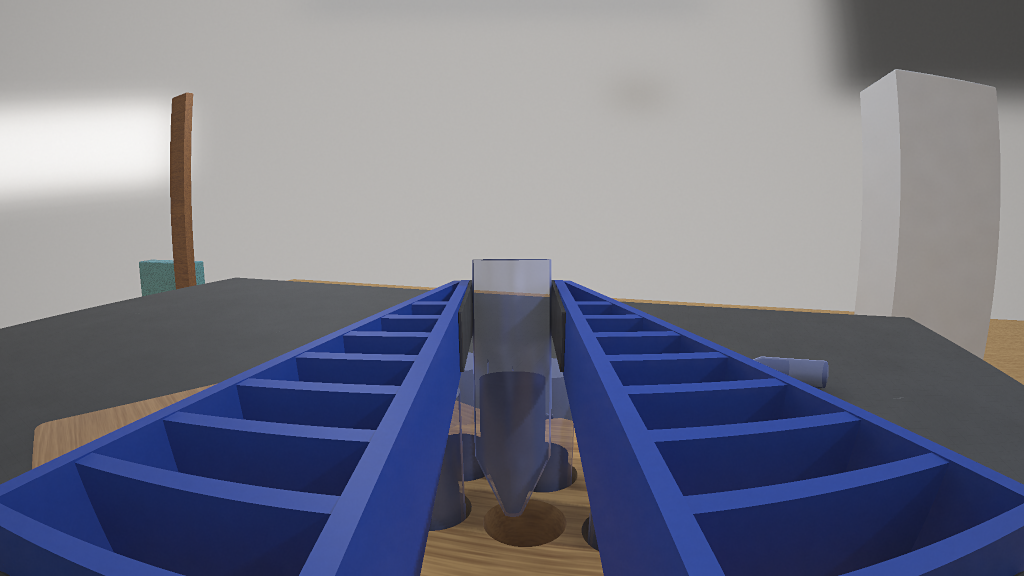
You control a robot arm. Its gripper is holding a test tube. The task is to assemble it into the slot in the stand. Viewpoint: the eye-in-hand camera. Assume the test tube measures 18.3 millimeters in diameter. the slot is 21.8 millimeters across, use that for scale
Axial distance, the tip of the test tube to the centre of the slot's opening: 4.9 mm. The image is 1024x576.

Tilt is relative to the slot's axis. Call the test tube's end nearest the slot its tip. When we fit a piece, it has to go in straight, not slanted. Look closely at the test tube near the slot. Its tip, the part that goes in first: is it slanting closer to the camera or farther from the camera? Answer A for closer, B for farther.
A
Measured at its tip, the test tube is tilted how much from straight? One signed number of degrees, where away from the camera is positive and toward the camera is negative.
-7.3°
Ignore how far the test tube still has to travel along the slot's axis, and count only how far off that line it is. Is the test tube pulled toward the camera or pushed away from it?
pulled
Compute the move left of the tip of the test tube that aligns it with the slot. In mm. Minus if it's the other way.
-3.0
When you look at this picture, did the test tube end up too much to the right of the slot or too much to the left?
left
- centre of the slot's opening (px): [524, 521]
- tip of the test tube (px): [513, 512]
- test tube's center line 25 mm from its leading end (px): [512, 420]
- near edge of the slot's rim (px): [525, 547]
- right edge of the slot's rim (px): [566, 521]
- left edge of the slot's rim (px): [483, 521]
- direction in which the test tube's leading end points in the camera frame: [0.01, 1.00, 0.04]
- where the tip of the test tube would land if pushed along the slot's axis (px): [513, 527]
